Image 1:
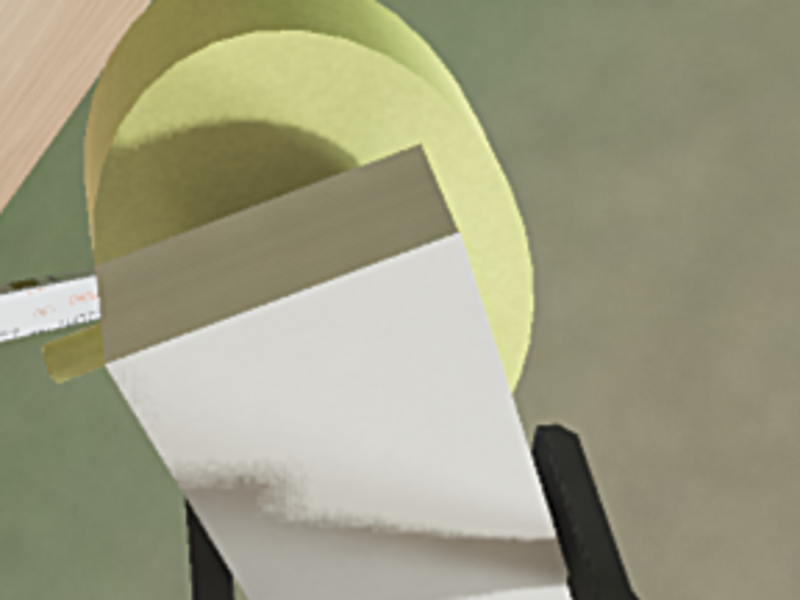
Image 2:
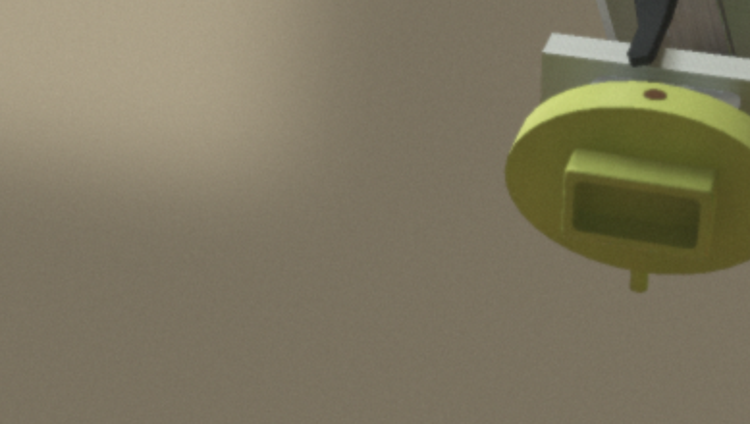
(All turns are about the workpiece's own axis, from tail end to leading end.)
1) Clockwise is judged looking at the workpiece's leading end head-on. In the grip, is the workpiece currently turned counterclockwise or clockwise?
clockwise

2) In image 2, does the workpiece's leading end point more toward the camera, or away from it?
toward

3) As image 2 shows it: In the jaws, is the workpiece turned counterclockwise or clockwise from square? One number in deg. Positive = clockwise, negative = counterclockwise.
19
